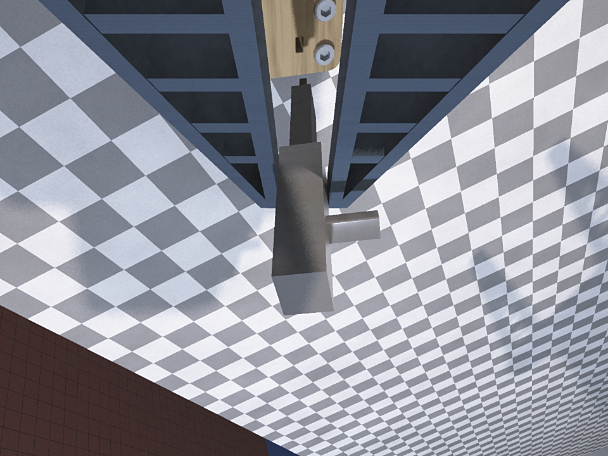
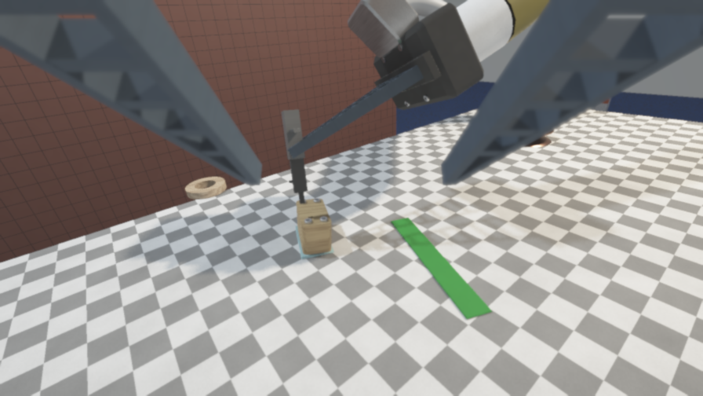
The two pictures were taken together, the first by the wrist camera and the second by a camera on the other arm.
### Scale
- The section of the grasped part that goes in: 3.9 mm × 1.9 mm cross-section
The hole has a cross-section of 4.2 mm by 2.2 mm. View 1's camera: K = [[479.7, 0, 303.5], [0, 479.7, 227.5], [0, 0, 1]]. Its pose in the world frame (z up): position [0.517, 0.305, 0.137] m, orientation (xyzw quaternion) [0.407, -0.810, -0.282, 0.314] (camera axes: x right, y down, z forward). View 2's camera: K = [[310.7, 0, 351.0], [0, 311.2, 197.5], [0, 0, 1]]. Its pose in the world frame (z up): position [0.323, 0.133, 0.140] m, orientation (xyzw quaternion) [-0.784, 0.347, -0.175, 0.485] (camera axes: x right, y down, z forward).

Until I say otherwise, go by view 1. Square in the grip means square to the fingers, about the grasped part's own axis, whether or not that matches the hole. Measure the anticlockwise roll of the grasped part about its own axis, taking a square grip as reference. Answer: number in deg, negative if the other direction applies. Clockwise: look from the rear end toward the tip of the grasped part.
9
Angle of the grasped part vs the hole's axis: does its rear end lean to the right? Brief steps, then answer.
Tip at x=304, y=84
50 mm back along its center line: x=304, y=215
If it were straight, that would be at x=376, y=197
The difference has a component of 69.4 px to the left
At about 4.97 px/mm, that's 69.4 / 4.97 = 14.0 mm
Its rear end leans asin(14.0 / 50) = 16° that way, so its tip points to the right
Answer: No
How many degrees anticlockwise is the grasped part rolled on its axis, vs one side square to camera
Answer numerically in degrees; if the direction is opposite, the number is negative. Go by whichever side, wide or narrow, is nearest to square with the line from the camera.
9
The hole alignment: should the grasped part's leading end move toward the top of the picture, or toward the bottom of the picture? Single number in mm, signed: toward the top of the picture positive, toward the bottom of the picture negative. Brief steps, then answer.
Tip at x=304, y=84, hole at x=299, y=45
Gap along the axis ≈ 11.7 mm
Pushed straight in, it lands at x=292, y=66
Its miss has a component of 20.8 px toward the bottom of the picture
Scale that way ≈ 3.5 px/mm
Offset = 20.8 / 3.5 = 5.9 mm
Answer: 5.9
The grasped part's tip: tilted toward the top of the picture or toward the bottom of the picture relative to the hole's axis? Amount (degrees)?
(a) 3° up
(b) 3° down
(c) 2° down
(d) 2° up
a
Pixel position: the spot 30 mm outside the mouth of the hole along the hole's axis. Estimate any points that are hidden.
x=334, y=93
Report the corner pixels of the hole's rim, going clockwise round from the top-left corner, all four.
x=295, y=37, x=303, y=36, x=303, y=51, x=295, y=52
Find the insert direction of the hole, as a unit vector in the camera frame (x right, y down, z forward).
[-0.28, -0.65, 0.71]
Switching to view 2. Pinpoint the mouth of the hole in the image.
x=311, y=217
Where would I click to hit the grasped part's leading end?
x=302, y=203
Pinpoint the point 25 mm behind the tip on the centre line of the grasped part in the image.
x=298, y=171
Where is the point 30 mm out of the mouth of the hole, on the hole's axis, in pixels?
x=309, y=182
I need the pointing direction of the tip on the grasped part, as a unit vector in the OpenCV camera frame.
[0.10, 0.97, 0.20]
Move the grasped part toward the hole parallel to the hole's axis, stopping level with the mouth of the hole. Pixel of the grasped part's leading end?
x=303, y=216
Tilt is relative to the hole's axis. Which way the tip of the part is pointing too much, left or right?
It points too much to the right.
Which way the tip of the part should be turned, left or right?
It should be turned to the left.
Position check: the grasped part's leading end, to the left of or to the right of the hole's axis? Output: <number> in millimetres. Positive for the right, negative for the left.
-6.1
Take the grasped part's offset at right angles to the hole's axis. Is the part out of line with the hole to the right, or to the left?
left
